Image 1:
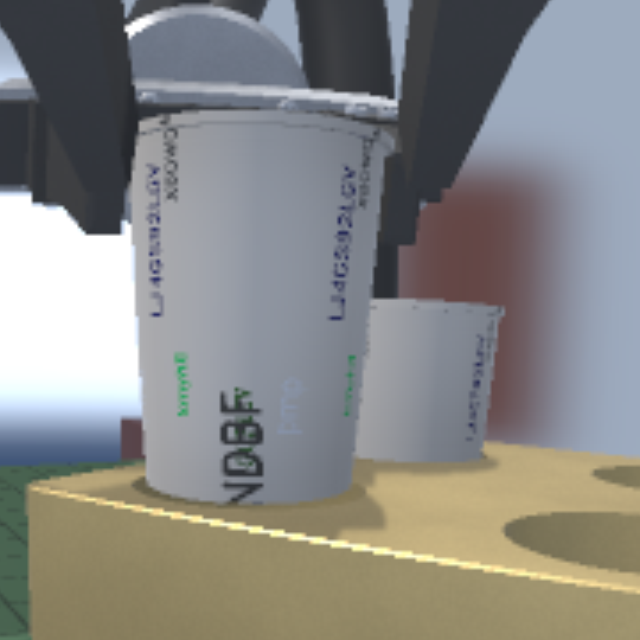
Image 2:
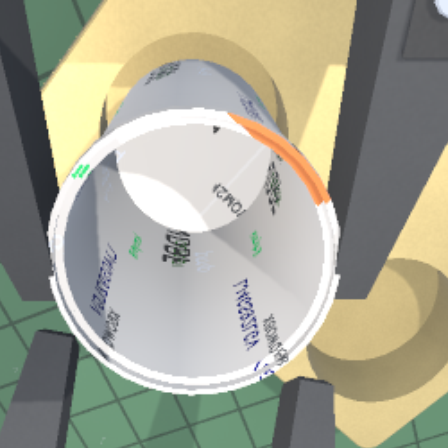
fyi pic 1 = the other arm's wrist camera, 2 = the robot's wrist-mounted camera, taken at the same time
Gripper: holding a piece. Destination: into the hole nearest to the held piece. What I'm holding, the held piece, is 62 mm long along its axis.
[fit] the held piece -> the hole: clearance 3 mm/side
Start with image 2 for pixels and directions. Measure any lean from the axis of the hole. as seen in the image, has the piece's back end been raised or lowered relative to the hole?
it's been lowered.

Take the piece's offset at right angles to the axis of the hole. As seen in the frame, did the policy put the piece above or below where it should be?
Below
